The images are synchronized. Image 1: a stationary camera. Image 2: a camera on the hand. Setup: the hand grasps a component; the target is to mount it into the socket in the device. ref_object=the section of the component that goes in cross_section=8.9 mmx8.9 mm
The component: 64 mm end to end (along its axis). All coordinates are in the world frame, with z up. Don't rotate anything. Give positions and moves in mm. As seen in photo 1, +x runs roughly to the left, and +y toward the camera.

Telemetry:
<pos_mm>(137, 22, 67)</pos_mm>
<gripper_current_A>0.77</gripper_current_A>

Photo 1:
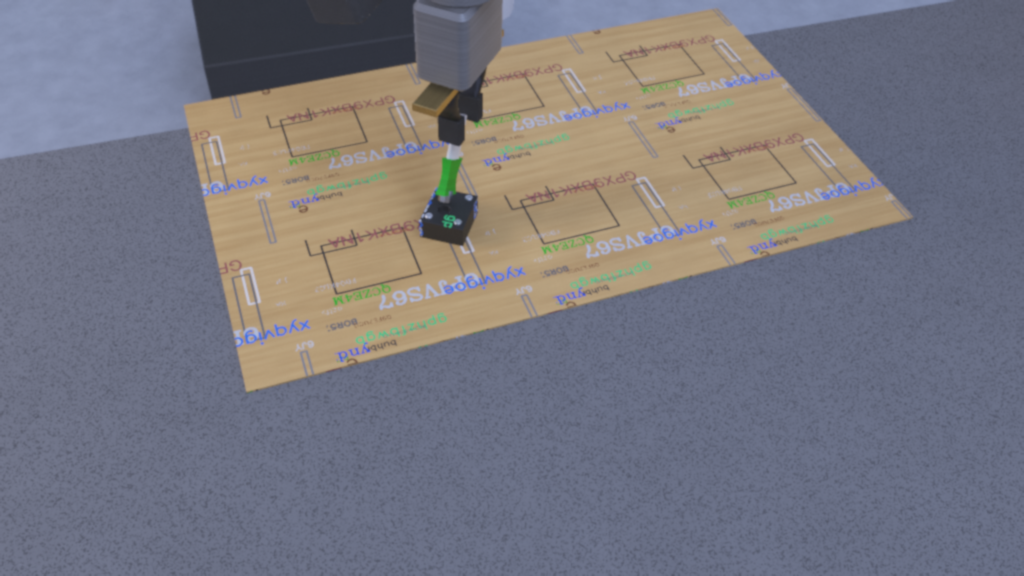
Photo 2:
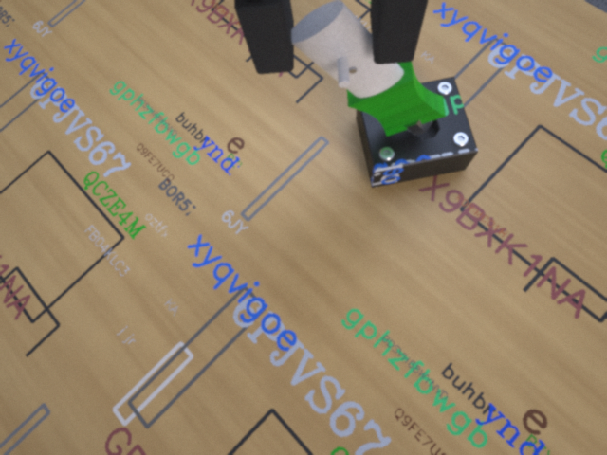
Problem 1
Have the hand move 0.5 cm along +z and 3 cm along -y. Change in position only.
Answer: (0, -30, 5)

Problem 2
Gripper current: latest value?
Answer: 0.77 A

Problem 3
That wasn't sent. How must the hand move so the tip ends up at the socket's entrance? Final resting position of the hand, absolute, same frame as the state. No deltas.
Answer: (137, 25, 62)
